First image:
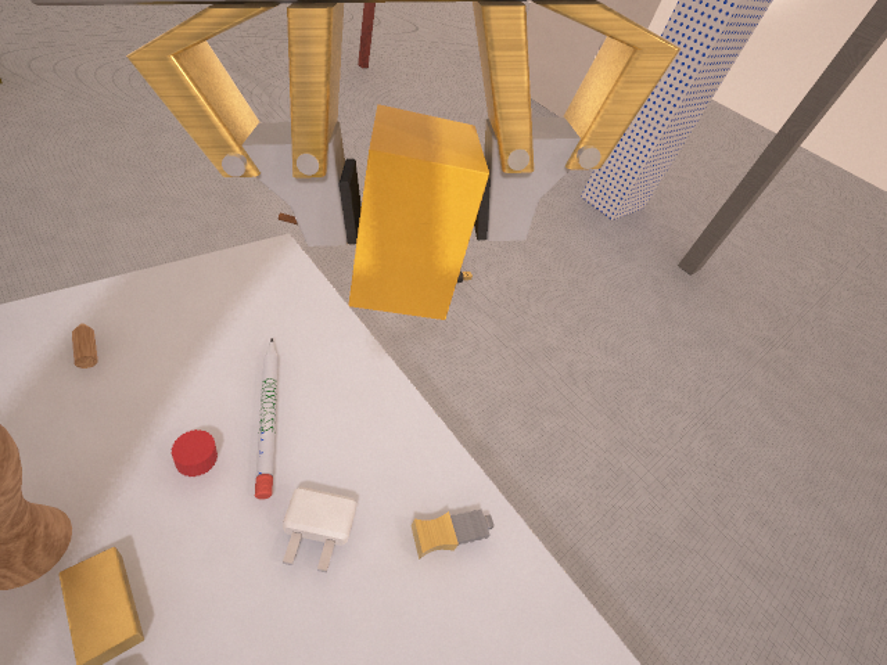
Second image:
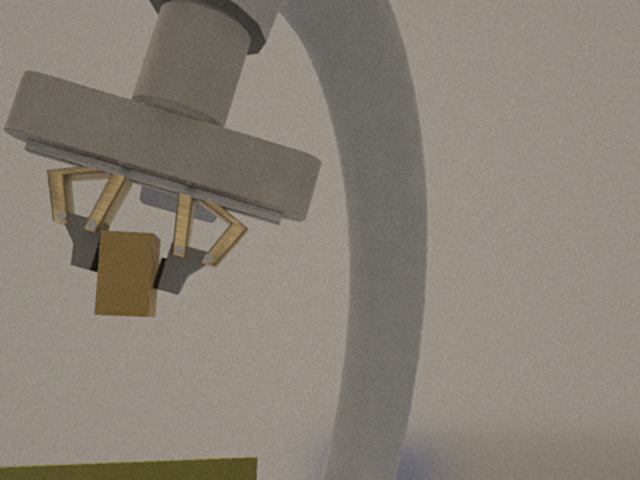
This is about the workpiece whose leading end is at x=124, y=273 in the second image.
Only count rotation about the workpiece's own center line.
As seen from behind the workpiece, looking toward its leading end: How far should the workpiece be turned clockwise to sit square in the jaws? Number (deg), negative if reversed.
-13
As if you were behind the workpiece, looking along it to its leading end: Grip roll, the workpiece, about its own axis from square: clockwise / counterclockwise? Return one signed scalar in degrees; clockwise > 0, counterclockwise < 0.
+13
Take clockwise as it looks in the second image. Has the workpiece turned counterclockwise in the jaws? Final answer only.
yes
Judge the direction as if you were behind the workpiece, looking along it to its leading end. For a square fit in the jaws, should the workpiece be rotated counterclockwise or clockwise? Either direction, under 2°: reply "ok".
counterclockwise
